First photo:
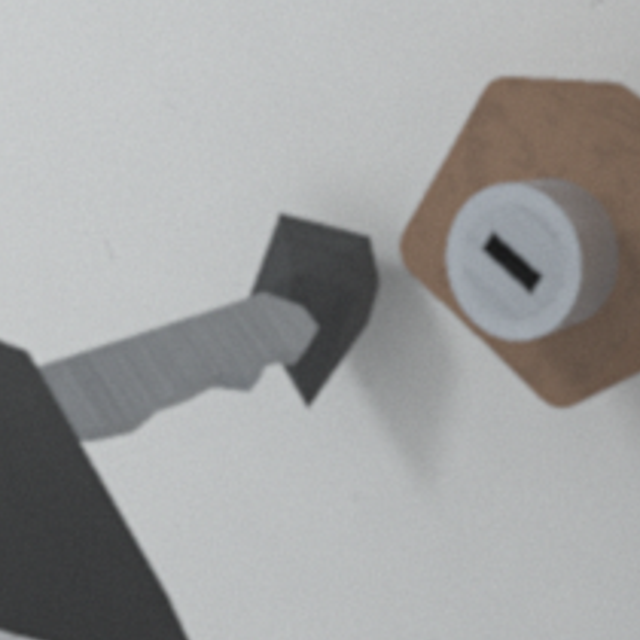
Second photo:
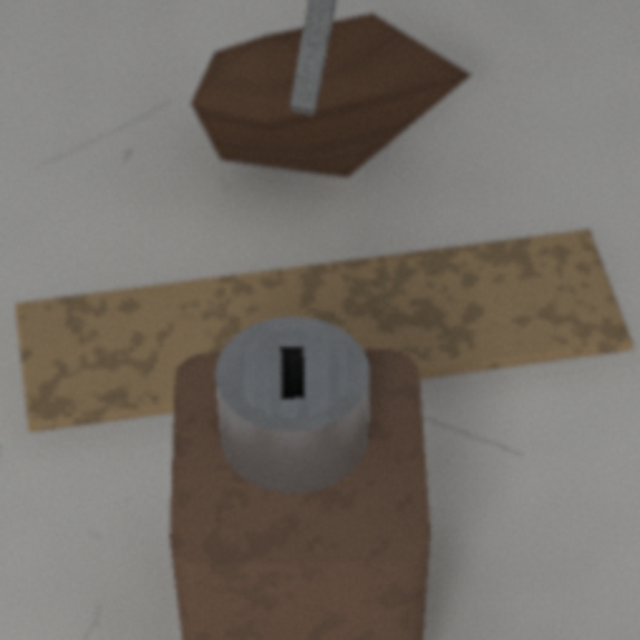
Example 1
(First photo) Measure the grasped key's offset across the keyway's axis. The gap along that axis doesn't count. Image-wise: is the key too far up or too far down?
Too far down

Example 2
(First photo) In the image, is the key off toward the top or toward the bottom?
Bottom

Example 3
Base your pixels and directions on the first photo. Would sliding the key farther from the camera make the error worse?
Yes

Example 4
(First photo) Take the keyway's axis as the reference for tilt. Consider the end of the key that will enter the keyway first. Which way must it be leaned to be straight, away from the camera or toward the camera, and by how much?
Away from the camera, 7°

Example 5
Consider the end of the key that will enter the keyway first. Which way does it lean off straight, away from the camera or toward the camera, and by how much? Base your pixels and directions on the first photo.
Toward the camera, 7°

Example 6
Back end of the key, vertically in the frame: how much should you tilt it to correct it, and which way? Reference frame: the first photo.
5°, up

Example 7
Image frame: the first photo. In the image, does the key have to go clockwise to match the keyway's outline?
No.

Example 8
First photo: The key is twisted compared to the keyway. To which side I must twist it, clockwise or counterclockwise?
Counterclockwise

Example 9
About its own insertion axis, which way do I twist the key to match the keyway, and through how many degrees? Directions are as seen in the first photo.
Counterclockwise, through 10 degrees.
